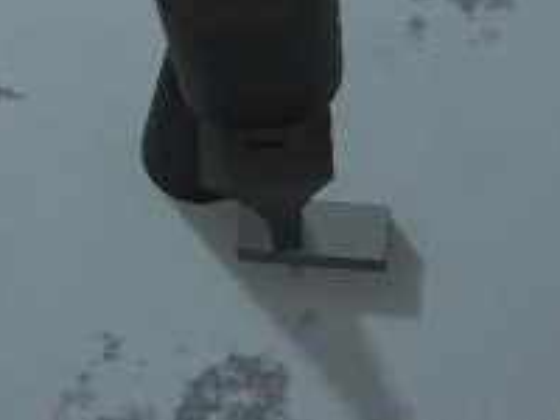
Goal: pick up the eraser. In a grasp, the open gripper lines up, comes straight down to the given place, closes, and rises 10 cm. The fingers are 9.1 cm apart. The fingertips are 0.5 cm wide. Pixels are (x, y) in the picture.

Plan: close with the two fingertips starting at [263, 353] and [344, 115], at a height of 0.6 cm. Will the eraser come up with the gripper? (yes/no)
yes
